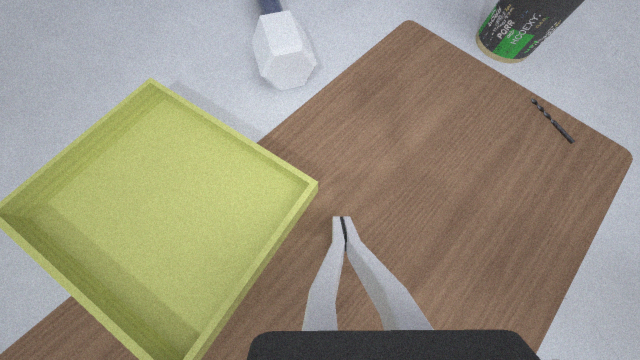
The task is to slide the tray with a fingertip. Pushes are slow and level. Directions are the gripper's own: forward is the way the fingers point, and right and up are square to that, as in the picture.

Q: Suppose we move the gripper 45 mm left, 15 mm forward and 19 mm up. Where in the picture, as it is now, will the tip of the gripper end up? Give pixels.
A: (274, 189)

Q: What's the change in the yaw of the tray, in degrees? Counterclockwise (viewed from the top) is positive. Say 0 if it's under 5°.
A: 8

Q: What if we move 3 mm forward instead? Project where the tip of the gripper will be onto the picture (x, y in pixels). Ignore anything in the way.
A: (340, 222)

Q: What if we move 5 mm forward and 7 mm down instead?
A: (339, 229)

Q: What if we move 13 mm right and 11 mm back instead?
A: (364, 233)

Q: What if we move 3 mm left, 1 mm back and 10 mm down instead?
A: (336, 238)
